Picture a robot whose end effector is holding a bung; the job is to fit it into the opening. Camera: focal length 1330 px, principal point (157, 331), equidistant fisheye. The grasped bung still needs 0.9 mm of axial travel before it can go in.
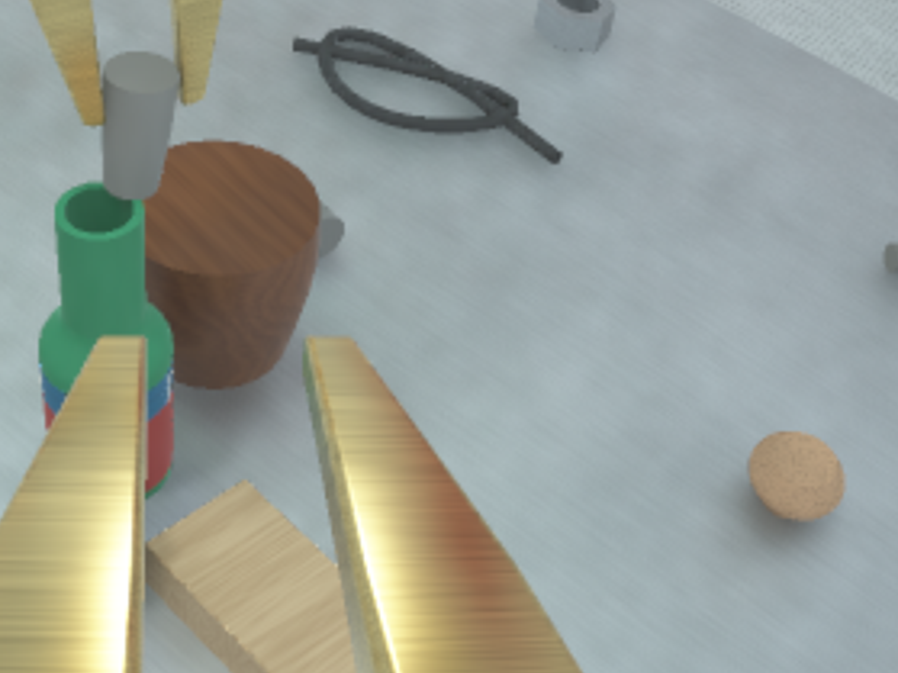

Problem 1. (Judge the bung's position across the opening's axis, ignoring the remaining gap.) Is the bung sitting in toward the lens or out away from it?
out
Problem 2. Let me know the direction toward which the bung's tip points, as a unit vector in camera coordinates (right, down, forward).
[-0.09, 0.71, 0.69]
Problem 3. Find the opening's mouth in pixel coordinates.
(99, 210)
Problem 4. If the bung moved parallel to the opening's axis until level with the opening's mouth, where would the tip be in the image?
(131, 185)
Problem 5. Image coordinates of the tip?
(130, 182)
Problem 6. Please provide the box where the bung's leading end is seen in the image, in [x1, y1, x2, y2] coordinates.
[103, 166, 158, 200]
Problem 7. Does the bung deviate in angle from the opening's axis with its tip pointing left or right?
Left
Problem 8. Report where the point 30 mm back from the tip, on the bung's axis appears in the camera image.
(140, 88)
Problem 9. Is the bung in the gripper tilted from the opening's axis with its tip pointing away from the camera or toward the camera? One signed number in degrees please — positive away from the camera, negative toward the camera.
-1.4
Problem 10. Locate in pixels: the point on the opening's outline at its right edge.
(134, 208)
